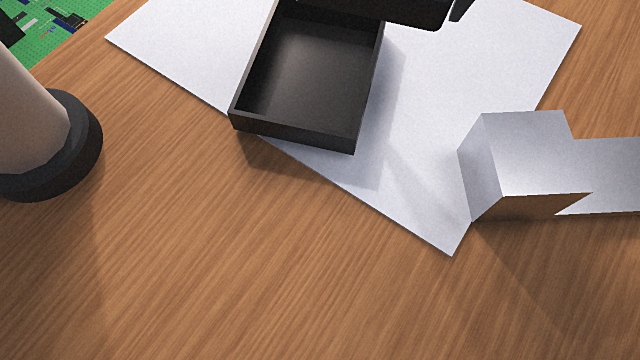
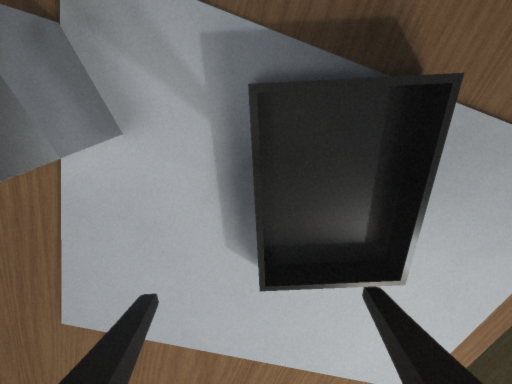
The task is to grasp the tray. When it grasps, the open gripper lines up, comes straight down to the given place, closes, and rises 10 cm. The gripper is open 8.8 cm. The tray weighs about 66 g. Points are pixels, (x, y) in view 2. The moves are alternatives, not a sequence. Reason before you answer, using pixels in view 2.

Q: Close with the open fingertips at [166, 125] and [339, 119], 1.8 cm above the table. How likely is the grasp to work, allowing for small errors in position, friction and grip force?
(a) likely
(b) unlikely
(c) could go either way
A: Way in: clear.
The fingers overlap it by 0.5 cm from their tips.
Width at the pads: 0.3 cm
Once gripped, the pads press on it head-on.
Weight: about 66 g
Center of mass: [332, 191], 6.6 cm horizontally from the middle of where it's gripped
The pads can hold that.
Answer: a

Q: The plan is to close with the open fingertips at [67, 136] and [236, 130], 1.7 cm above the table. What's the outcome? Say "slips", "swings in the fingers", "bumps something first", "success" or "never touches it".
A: Way in: a finger hits the stepped solid steel block at [10, 159].
Answer: bumps something first

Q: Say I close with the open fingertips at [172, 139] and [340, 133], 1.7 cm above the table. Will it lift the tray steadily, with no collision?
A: Way in: clear.
The fingers overlap it by 0.6 cm from their tips.
Width at the pads: 0.3 cm
Once gripped, the pads press on it head-on.
Weight: about 66 g
Center of mass: [332, 191], 6.2 cm horizontally from the middle of where it's gripped
The pads can hold that.
Answer: Yes.

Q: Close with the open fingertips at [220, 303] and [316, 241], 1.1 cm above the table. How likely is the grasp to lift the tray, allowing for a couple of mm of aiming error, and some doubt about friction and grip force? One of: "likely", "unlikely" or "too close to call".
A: Way in: clear.
The fingers overlap it by 1.3 cm from their tips.
Width at the pads: 1.1 cm
Once gripped, the pads press on it about 20° from head-on.
Weight: about 66 g
Center of mass: [332, 191], 7.6 cm horizontally from the middle of where it's gripped
The pads can hold that.
Answer: likely

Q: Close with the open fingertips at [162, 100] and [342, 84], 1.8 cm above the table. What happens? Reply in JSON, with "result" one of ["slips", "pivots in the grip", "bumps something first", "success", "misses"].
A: Way in: a finger hits the tray at [347, 78].
Answer: {"result": "bumps something first"}

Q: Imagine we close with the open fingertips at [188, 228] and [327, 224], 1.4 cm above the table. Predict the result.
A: Way in: clear.
The fingers overlap it by 1.0 cm from their tips.
Width at the pads: 0.3 cm
Once gripped, the pads press on it head-on.
Weight: about 66 g
Center of mass: [332, 191], 5.0 cm horizontally from the middle of where it's gripped
The pads can hold that.
Answer: It's held firmly, and lifts cleanly.
